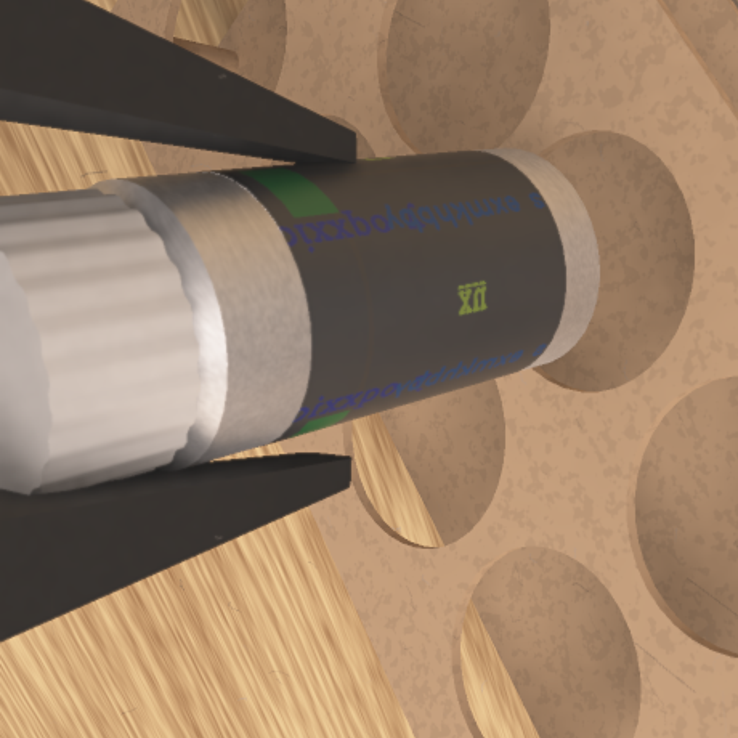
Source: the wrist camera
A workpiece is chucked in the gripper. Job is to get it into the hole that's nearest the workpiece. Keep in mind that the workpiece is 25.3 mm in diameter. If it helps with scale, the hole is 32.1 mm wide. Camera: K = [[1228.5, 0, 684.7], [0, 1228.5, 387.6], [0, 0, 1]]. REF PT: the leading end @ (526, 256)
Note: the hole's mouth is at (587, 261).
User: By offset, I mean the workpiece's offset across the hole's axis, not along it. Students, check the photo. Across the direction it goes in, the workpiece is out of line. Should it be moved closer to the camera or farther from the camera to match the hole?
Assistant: Closer
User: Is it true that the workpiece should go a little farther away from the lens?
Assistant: No
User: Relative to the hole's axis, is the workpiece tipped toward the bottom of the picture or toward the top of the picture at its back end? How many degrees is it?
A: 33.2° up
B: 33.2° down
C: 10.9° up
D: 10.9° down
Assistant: D
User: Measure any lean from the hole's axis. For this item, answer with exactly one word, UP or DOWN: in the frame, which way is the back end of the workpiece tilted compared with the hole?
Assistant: DOWN
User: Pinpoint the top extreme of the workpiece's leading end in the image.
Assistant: (522, 164)
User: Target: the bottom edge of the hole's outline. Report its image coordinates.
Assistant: (575, 390)
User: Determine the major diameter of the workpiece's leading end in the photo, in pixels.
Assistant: 182 px
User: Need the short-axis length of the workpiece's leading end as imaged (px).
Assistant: 132 px
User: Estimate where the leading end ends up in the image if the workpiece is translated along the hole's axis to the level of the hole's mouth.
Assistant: (578, 261)
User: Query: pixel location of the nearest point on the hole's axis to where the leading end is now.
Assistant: (536, 256)
